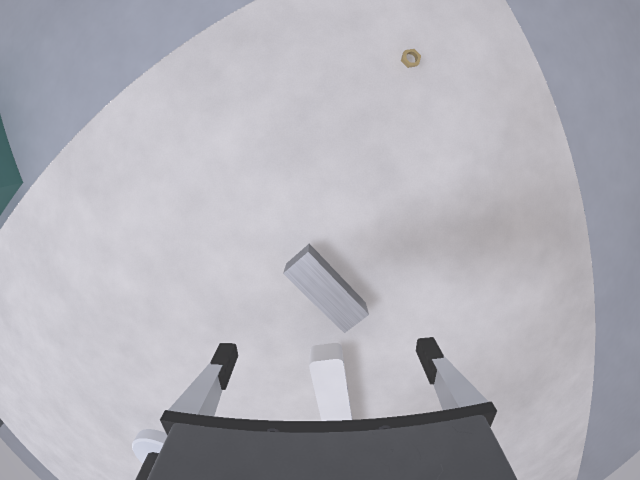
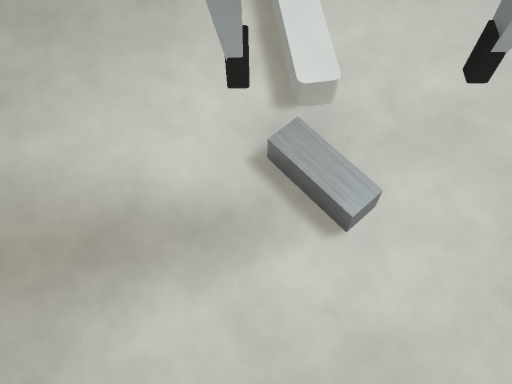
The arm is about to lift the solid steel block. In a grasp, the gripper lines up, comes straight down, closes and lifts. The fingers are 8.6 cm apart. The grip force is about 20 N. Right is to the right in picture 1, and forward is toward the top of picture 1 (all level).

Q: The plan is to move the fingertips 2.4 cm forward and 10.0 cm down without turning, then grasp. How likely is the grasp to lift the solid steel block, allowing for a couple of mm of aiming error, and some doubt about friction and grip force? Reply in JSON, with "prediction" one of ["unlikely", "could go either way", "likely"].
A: {"prediction": "unlikely"}

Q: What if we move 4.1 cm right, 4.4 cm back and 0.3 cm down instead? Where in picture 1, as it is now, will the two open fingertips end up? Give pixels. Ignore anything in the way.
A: (322, 410) and (468, 395)

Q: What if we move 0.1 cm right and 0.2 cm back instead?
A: (241, 353) and (418, 348)
